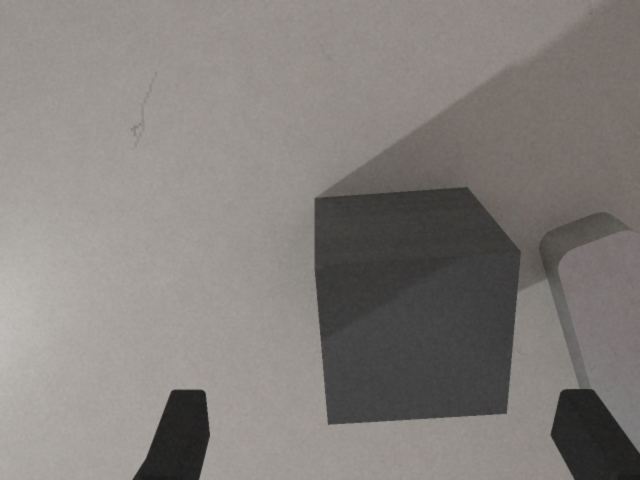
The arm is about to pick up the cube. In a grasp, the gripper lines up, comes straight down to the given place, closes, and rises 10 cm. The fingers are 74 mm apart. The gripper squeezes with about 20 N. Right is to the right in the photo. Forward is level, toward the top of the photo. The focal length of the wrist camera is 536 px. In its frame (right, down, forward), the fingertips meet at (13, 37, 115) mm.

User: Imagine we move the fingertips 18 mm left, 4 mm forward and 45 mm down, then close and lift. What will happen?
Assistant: A finger hits the cube on the way in.

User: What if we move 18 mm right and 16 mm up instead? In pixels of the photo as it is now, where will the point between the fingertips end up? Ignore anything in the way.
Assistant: (484, 470)

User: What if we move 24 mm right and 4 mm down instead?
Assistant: (489, 400)

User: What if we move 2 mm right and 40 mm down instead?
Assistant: (374, 312)

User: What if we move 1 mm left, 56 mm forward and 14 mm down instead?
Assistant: (383, 137)

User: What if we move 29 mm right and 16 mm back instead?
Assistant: (506, 466)

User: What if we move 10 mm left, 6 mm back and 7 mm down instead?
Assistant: (332, 409)

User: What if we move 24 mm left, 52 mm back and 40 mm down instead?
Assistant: (286, 453)
